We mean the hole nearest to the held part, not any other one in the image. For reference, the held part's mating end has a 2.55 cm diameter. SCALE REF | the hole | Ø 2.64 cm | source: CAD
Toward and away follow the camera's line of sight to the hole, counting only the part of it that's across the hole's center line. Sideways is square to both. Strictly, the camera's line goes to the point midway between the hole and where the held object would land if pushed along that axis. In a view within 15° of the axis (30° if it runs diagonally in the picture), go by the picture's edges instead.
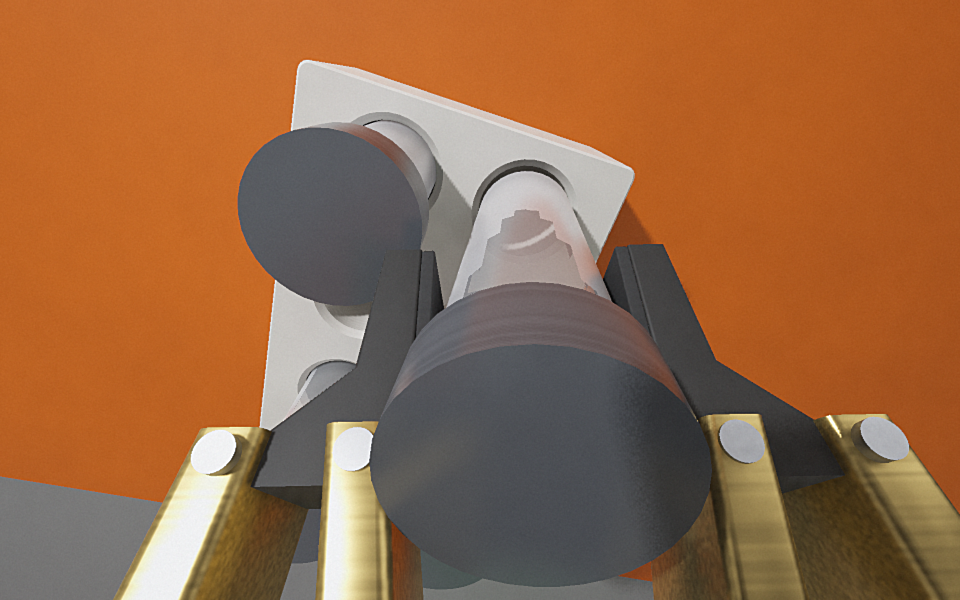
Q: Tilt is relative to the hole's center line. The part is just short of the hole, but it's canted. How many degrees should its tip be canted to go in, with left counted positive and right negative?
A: +5°
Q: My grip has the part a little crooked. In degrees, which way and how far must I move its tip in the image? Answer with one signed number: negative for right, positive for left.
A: 5°
